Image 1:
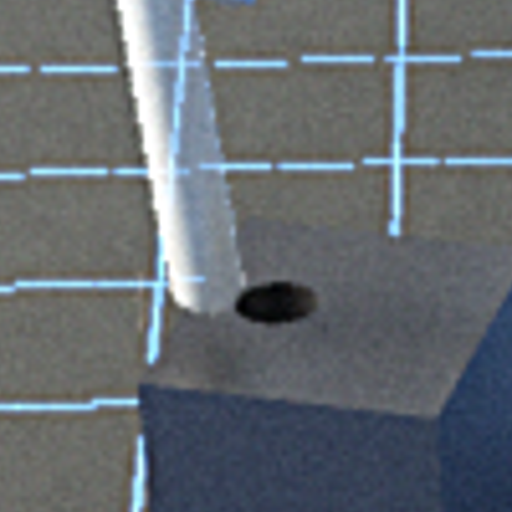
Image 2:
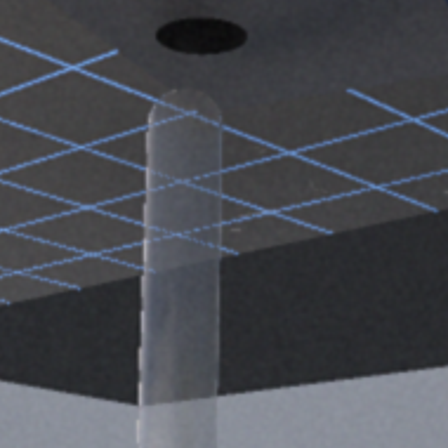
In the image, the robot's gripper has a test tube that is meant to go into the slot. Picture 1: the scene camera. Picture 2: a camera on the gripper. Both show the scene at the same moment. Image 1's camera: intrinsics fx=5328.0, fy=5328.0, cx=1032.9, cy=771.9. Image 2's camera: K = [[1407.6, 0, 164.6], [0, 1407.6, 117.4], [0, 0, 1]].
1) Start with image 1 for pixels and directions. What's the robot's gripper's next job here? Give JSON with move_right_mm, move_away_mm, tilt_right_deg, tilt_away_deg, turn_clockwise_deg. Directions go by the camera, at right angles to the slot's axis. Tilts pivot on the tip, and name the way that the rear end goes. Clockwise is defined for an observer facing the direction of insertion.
{"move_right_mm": 7.6, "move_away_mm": 4.8, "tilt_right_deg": 4, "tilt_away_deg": 3, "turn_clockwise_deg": 0}
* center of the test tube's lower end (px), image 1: (212, 308)
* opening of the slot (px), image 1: (276, 303)
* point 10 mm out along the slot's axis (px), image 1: (270, 229)
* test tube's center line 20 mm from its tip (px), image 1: (186, 164)
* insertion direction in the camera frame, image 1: [-0.01, 0.82, 0.58]
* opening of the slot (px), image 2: (201, 36)
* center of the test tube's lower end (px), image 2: (186, 90)
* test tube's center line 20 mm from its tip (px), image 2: (181, 266)
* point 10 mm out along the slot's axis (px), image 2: (200, 124)
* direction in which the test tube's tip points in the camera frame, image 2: [0.03, -0.96, 0.26]
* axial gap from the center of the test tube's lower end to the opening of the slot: 2.7 mm
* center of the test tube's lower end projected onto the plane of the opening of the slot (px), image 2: (186, 67)
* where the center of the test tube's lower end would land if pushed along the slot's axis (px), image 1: (214, 328)
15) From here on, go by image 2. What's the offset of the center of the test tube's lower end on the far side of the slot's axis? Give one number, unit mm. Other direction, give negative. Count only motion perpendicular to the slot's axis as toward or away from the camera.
8.8
